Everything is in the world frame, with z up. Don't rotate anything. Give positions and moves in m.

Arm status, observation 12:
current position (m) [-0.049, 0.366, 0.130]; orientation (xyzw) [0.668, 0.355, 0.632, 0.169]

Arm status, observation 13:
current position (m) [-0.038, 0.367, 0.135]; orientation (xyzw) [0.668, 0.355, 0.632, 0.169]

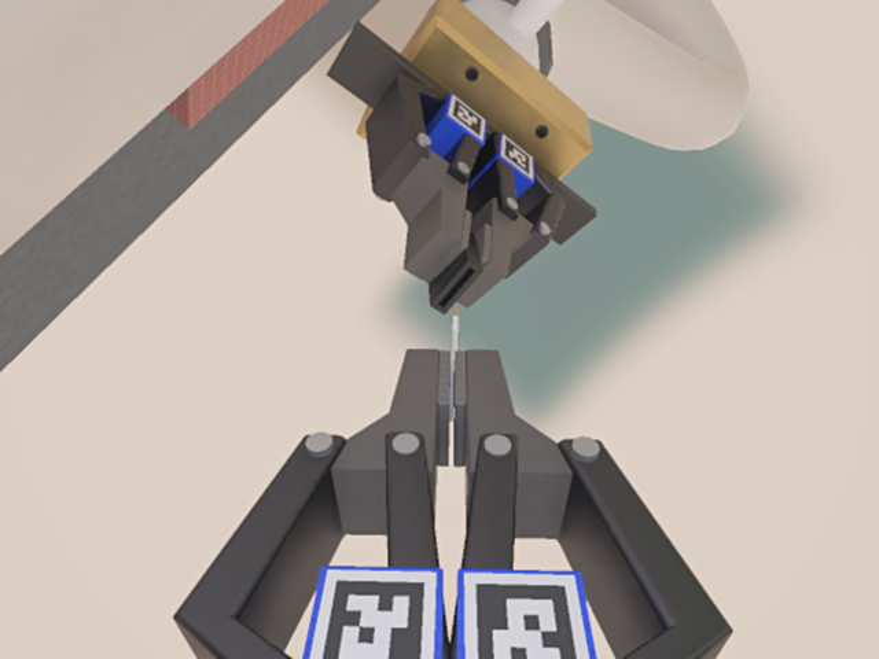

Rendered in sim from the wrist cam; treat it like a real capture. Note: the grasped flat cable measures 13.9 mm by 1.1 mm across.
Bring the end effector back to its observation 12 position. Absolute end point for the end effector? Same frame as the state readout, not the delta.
[-0.049, 0.366, 0.130]
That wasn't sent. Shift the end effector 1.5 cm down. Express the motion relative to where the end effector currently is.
[0.000, 0.000, -0.015]
